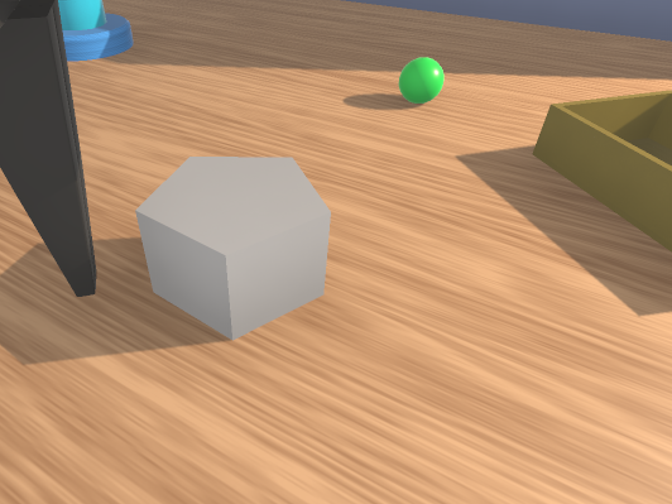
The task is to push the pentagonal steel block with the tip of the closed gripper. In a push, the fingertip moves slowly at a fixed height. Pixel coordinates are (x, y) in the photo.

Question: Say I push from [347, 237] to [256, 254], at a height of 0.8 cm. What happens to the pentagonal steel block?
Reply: It slides along with almost no turn.

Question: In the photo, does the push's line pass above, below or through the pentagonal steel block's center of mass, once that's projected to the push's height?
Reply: Through it

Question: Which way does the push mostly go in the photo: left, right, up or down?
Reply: left
